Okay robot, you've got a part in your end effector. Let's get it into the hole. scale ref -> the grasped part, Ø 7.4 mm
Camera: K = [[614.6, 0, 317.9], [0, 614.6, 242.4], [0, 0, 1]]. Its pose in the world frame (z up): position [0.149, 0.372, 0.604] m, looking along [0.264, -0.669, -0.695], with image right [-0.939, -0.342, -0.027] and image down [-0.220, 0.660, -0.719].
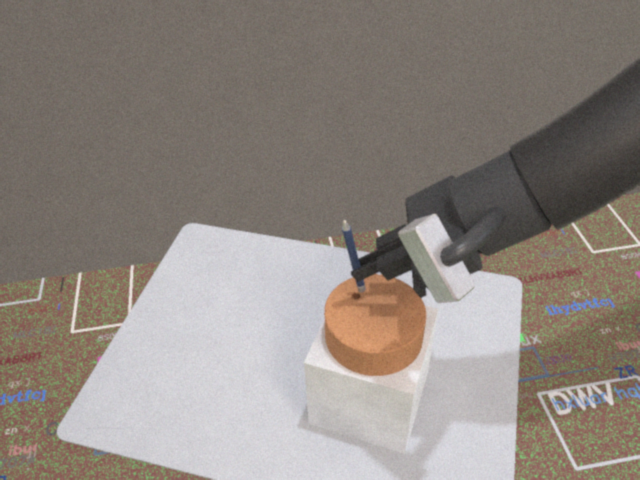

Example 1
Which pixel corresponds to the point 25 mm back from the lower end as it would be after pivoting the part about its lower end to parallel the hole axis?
(362, 270)
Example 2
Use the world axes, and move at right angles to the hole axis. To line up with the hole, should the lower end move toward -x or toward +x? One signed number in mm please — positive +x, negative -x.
5.0
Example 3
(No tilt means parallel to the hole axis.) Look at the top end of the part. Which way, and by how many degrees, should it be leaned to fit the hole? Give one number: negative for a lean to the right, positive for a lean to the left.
-9°
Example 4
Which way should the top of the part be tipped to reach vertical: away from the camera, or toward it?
away
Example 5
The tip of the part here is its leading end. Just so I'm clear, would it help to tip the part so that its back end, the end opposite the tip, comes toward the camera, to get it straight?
No
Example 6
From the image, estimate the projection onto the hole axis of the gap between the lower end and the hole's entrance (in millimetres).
8.9
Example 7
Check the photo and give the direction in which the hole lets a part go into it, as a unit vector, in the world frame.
[0.00, 0.00, -1.00]
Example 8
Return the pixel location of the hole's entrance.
(356, 295)
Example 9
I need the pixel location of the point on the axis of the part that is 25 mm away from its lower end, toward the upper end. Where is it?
(357, 273)
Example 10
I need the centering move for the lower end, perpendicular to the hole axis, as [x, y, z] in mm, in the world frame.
[5.0, 1.3, 0.0]
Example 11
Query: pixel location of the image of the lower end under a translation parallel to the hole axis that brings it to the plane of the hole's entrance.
(361, 296)
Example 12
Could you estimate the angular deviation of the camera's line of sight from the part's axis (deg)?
36
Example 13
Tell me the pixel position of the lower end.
(362, 289)
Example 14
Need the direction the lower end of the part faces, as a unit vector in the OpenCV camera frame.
[0.20, 0.63, 0.75]
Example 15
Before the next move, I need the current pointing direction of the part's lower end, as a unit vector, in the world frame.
[-0.13, -0.16, -0.98]
